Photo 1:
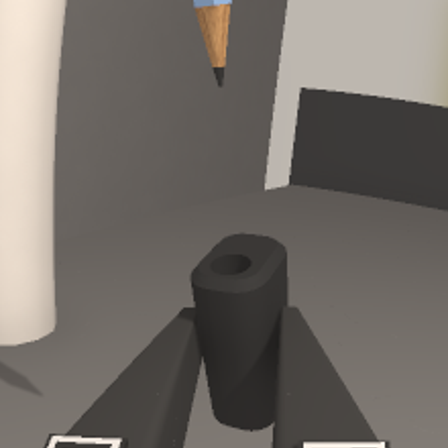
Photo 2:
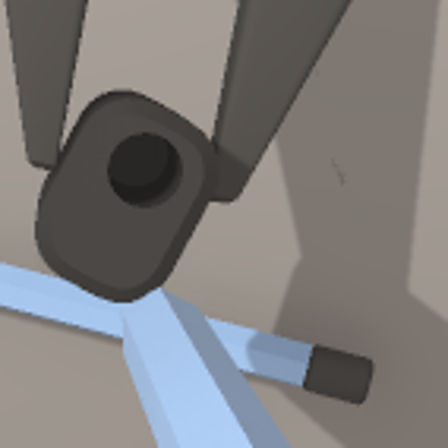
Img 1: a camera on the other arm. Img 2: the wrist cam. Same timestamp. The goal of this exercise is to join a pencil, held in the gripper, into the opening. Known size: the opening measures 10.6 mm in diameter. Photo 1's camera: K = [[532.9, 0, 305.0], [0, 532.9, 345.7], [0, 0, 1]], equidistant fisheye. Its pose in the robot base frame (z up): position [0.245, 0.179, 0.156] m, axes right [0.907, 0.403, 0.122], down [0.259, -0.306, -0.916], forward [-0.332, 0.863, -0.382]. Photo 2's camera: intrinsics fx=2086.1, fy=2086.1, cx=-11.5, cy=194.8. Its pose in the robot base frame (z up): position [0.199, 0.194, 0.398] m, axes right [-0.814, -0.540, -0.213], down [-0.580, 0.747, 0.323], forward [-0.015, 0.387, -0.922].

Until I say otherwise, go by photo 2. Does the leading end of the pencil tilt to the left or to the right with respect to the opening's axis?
left

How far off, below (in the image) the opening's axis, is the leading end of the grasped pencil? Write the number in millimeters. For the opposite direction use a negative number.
13.3

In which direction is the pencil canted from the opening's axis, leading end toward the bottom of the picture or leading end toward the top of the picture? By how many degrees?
1.2° up
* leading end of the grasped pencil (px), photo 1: [220, 86]
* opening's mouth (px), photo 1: [230, 264]
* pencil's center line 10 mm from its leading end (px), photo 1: [216, 46]
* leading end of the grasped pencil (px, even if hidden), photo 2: [146, 303]
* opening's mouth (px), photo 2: [145, 170]
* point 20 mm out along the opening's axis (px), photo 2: [151, 180]
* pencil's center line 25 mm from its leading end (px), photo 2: [164, 337]
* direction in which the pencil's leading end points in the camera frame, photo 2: [0.00, -0.10, 1.00]
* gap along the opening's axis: 42.4 mm
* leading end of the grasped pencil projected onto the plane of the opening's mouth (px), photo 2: [134, 264]
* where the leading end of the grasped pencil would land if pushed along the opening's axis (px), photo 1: [232, 239]

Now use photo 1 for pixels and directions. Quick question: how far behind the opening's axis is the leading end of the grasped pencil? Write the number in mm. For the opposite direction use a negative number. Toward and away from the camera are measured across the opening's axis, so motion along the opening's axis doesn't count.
13.4
